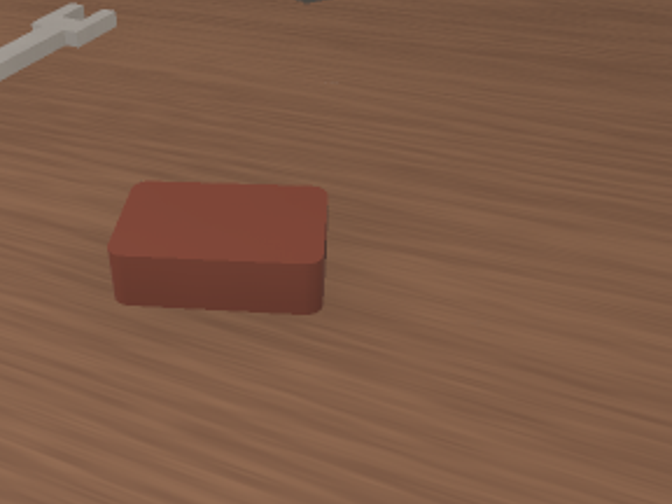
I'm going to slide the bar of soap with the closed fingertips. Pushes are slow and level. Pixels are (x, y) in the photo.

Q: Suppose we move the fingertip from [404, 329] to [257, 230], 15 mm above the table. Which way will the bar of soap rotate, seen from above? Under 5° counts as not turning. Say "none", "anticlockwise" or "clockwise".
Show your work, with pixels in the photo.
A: In the photo, it goes mostly left.
The center of mass is at [222, 244]. Projected to the push's height, it's at [222, 236].
The push's line passes above the center of mass.
Pushing left, above the center of mass, turns it counterclockwise.
Answer: anticlockwise
